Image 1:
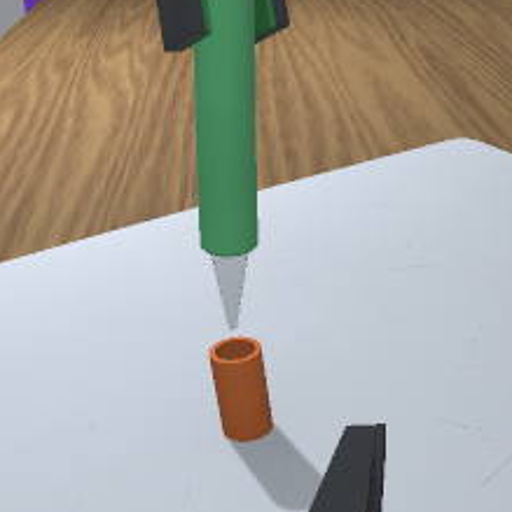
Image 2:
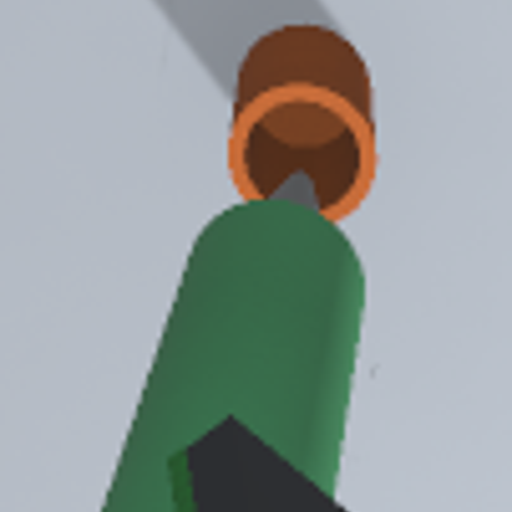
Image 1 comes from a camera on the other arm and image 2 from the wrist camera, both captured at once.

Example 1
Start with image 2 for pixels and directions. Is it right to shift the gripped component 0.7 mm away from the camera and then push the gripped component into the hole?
Not yet. That move goes the wrong way. Tilt the gripped component's tail end 4.4° right and 4.1° towards the camera, pivoting on its tip. Shift the gripped component 0.7 mm towards the camera. Then push it straight in.
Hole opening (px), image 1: [235, 349]
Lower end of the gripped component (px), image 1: [232, 328]
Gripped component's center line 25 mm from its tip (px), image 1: [229, 240]
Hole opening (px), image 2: [301, 157]
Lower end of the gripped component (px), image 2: [300, 182]
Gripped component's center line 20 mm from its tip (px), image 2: [279, 266]
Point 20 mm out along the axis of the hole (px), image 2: [299, 221]
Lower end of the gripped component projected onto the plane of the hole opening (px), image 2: [301, 163]
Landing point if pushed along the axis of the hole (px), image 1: [235, 348]
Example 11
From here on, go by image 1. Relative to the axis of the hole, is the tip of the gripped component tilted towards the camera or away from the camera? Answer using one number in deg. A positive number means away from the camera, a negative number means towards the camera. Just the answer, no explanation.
-2.2
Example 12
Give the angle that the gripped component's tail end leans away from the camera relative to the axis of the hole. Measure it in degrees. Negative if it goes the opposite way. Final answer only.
2.2
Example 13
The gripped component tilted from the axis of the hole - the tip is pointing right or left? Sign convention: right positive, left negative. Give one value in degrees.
-5.6
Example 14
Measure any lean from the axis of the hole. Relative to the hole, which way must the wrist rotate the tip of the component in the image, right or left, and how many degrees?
Right, 5.6 degrees
